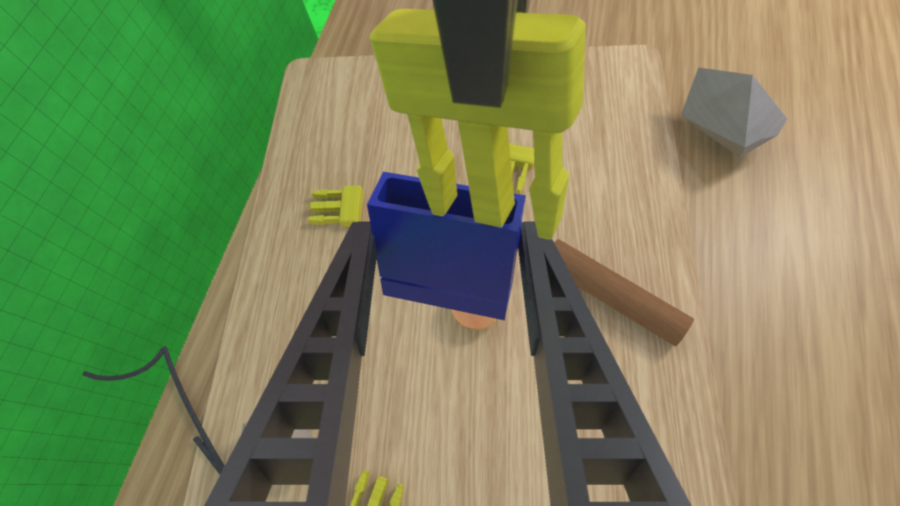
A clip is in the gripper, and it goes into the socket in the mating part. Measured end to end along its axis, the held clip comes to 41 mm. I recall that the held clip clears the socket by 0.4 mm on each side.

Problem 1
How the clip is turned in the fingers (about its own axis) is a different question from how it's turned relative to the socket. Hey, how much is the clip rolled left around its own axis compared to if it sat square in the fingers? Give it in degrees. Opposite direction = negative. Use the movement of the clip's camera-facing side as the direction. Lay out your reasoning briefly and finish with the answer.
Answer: Across its leading end, its midline runs from [438, 202] to [557, 227]
Square in the fingers, that would run from [434, 210] to [560, 218]
So it's rolled about 11° left
Answer: 11

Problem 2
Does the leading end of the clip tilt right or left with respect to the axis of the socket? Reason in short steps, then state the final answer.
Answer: Leading end at [495, 214]
20 mm back along its center line: [485, 136]
If it were straight, that would be at [502, 138]
The difference has a component of 17.1 px left
At about 5.44 px/mm, that's 17.1 / 5.44 = 3.1 mm
Its back end leans asin(3.1 / 20) = 9° that way, so its leading end points right
Answer: Right

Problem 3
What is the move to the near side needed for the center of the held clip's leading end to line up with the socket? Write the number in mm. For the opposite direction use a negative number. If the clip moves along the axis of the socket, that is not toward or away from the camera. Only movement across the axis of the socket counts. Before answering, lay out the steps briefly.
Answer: Leading end at [495, 214], socket at [446, 199]
Gap along the axis ≈ 2.4 mm
Pushed straight in, it lands at [494, 222]
Its miss has a component of 20.6 px to the near side
Scale that way ≈ 3.23 px/mm
Offset = 20.6 / 3.23 = 6.4 mm
Answer: -6.4

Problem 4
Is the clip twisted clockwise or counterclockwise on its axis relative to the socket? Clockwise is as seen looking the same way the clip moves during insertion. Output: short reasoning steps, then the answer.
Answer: Across its leading end, its midline runs from [438, 202] to [557, 227]
Matched to the socket, that would run from [434, 210] to [560, 218]
So it's rolled about 11° clockwise
Answer: Clockwise
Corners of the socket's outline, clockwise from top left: [387, 176], [518, 198], [512, 225], [375, 200]
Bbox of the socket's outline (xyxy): [375, 176, 518, 225]
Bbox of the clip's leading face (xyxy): [431, 191, 563, 240]
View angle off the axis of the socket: 46°
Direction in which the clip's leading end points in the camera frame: [0.16, 0.67, 0.72]
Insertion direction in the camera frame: [0.01, 0.64, 0.77]
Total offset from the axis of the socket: 12.4 mm
